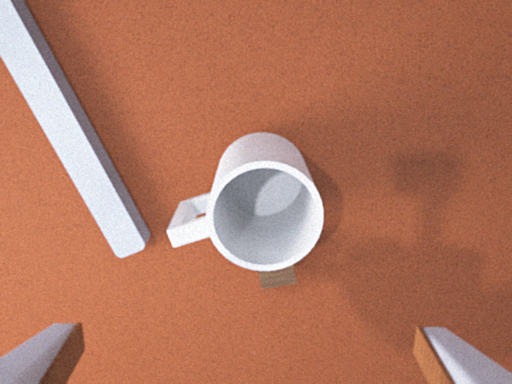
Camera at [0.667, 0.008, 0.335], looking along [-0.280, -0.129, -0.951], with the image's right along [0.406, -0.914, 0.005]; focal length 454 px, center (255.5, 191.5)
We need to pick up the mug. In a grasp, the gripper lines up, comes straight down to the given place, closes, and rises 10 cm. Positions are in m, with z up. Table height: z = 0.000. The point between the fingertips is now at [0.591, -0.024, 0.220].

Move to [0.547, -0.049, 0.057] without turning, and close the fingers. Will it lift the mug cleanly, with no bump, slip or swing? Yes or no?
No

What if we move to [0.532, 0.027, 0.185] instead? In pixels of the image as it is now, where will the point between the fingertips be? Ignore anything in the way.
[70, 355]

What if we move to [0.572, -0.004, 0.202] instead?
[174, 327]

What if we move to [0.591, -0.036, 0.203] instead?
[282, 317]
